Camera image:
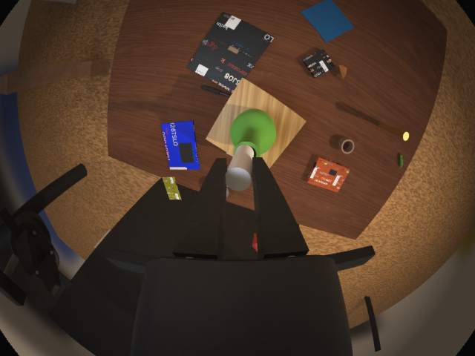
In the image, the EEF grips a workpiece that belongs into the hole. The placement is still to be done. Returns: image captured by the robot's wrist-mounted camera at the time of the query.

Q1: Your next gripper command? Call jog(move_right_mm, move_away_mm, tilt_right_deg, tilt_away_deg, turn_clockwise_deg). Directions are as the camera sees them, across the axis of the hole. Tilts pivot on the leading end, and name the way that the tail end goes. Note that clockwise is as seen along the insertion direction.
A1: jog(1.8, 0.9, -2, -2, 0)
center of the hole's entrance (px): [246, 154]
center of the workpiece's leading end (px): [244, 152]
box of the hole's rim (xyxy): [237, 145, 256, 163]
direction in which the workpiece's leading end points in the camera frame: [0.14, -0.51, 0.85]
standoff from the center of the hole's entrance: 0.05 cm
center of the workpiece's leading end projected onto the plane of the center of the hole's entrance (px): [244, 152]
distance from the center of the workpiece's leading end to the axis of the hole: 0.20 cm
